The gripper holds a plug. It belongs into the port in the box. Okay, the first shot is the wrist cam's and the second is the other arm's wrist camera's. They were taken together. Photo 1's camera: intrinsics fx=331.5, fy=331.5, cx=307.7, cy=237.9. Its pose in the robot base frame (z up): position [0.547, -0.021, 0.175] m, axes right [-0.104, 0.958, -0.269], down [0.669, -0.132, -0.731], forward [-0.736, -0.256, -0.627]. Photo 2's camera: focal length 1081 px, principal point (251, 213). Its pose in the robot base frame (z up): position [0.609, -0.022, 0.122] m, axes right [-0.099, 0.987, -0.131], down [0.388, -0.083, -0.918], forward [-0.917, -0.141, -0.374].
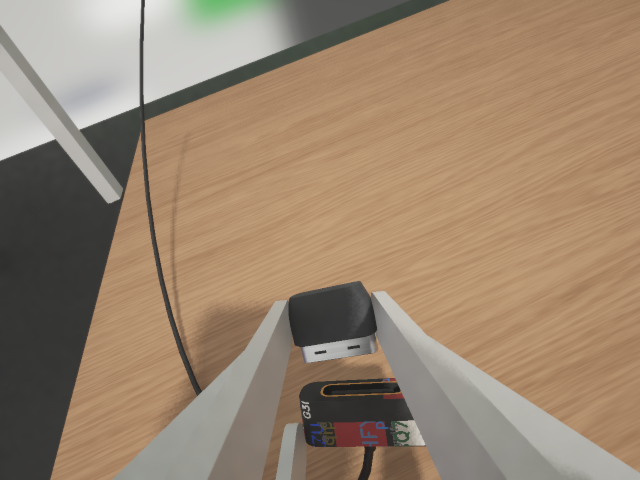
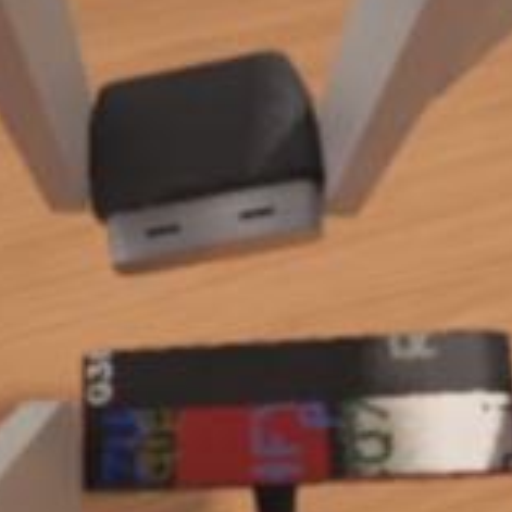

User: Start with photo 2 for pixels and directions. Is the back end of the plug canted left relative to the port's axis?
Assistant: yes
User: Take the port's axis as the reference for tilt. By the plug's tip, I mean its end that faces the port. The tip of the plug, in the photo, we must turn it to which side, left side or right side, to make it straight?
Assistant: left
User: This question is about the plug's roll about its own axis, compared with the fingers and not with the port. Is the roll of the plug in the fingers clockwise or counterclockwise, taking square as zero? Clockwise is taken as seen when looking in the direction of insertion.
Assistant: clockwise
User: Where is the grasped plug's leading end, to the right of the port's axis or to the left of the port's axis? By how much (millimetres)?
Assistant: 6 mm left
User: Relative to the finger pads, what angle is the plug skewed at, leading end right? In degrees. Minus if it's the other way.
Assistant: 7.7
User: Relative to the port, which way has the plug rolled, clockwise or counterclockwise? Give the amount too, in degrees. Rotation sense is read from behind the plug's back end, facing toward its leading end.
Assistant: 2.9° clockwise
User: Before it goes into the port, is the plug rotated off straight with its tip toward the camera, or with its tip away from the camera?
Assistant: It's rotated with its tip toward the camera.
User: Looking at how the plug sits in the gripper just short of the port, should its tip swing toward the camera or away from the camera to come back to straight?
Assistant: Its tip should swing 3.2° away from the camera.
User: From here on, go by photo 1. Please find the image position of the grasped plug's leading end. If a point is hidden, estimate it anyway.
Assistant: (340, 355)
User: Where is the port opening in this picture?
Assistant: (361, 388)
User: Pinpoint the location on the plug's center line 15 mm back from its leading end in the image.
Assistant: (330, 314)
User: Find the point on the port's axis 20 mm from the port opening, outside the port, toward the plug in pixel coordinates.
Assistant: (353, 333)
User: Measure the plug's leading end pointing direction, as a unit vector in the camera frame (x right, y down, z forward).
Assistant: [0.23, 0.97, -0.04]
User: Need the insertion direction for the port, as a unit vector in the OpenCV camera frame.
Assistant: [0.14, 0.99, 0.03]
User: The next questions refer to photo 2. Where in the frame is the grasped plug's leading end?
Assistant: (218, 253)
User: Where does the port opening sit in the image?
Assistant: (268, 350)
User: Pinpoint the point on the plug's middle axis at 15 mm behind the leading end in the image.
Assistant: (204, 146)
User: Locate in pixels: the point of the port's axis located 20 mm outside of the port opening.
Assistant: (261, 195)
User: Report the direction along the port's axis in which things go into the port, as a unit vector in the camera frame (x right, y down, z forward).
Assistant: [0.04, 0.96, -0.28]
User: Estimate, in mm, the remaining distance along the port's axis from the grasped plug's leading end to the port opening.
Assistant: 13 mm
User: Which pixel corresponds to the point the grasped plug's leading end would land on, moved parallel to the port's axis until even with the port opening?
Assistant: (221, 353)
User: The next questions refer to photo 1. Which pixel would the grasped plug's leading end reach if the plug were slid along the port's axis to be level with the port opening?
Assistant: (345, 389)
